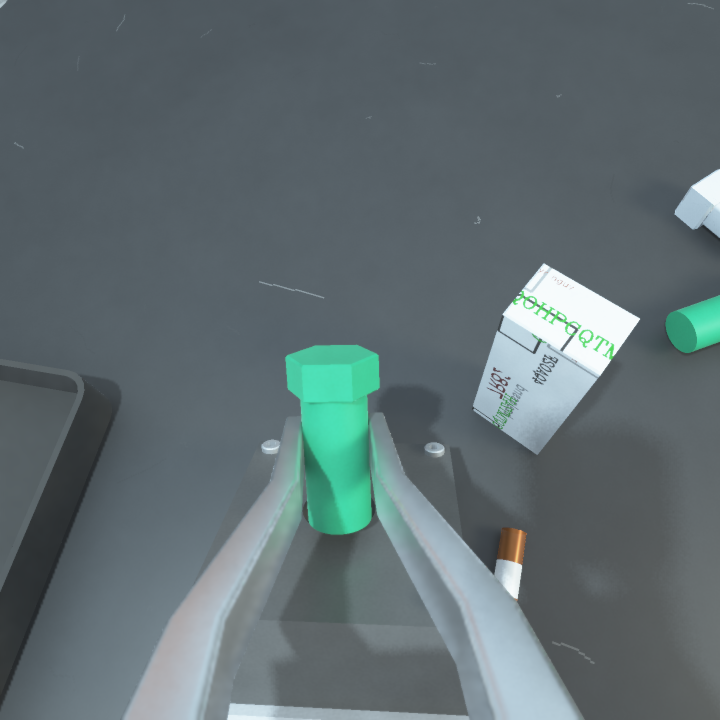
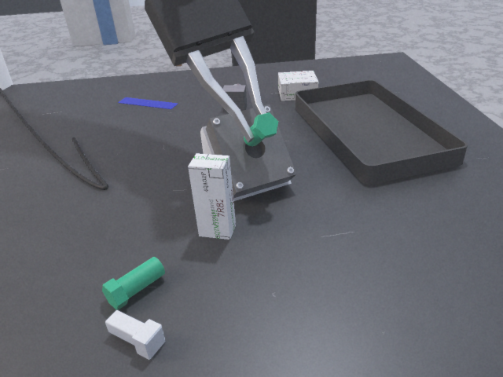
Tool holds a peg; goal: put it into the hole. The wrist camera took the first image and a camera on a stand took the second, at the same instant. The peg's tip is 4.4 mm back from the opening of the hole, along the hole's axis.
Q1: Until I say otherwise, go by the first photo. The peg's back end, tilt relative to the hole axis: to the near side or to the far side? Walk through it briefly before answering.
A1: If it were straight, the peg would be seen about 53° from end-on
It's seen about 60° from end-on
Its back end leans 60 - 53 = 7° to the far side, so its leading end points to the near side
Answer: Far side

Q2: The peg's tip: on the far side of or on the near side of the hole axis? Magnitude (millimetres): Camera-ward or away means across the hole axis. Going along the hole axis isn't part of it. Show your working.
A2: The first photo: leading end at x=340, y=517, hole at x=339, y=508
The second photo: leading end at x=251, y=137, hole at x=255, y=148
Let g be the gap along the axis, d the offset away from the first photo's camera, and s the offset to the right in the first photo
s ≈ 0.2 mm
In the first photo it looks -2.4 mm out along the axis: 0.81 g + 0.59 d = -2.4
In the second photo it looks -9.0 mm across the axis (right is positive): 0.88 d - 0.47 s = -9.0
Solving: g = 4.4 mm, d = -10.1 mm
Answer: Near side, 10.1 mm
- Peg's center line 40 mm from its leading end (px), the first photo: x=332, y=378
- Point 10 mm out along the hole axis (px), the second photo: x=257, y=144
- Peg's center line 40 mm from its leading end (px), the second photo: x=264, y=126
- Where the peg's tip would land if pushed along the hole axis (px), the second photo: x=250, y=139
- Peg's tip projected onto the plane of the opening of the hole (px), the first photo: x=340, y=530
